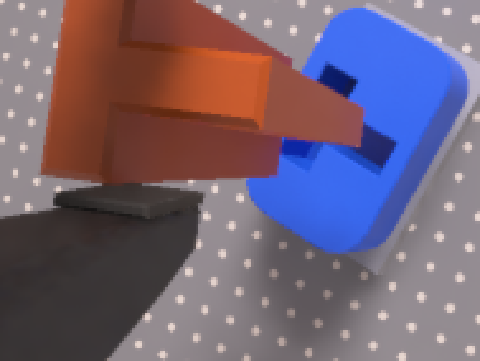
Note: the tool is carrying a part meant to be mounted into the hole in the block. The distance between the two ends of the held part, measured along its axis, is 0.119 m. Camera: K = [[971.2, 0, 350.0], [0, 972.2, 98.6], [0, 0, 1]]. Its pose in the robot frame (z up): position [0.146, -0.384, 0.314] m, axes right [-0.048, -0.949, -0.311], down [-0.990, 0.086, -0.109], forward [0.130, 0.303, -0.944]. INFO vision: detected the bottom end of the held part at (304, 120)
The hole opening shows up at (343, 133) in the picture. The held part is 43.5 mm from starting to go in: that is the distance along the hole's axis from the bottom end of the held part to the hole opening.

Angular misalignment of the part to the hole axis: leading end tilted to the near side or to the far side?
Far side

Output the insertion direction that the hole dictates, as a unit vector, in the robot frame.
[0.00, 0.00, -1.00]

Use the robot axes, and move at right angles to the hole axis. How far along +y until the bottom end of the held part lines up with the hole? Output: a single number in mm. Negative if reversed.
4.0

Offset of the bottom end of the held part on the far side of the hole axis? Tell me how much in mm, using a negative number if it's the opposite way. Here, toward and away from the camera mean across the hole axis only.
-3.9

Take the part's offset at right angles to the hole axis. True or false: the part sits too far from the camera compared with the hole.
False

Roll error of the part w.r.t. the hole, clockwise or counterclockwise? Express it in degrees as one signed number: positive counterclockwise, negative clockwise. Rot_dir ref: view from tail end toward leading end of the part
23

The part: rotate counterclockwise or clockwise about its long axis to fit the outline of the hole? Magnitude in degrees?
23° clockwise

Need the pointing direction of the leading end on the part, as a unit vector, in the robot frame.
[0.05, 0.19, -0.98]
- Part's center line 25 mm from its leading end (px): (286, 115)
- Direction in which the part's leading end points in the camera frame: [0.12, 0.07, 0.99]
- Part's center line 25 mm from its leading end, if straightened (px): (266, 111)
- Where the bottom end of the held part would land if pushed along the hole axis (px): (356, 133)
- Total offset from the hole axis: 4.0 mm
